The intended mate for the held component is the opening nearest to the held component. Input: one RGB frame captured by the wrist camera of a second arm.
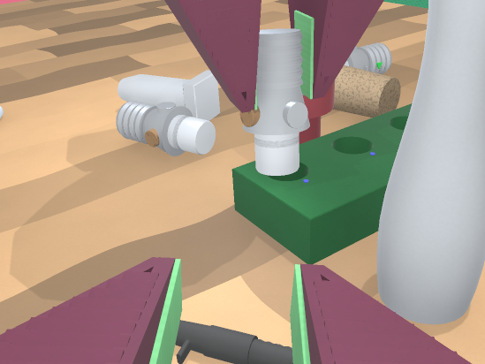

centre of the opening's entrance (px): [286, 170]
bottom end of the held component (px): [277, 168]
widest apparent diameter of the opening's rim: 44 px
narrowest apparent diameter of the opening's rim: 21 px
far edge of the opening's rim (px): [286, 160]
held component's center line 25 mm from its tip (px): [275, 104]
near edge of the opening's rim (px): [287, 181]
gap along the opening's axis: 2 mm
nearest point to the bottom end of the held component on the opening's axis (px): [286, 166]
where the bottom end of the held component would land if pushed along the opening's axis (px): [277, 172]
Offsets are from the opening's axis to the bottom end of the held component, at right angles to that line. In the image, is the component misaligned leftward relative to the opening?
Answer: Yes
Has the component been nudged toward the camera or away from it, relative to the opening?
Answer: Toward it
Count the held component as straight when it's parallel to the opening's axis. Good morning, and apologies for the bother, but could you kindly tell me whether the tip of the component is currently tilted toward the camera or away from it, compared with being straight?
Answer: Toward
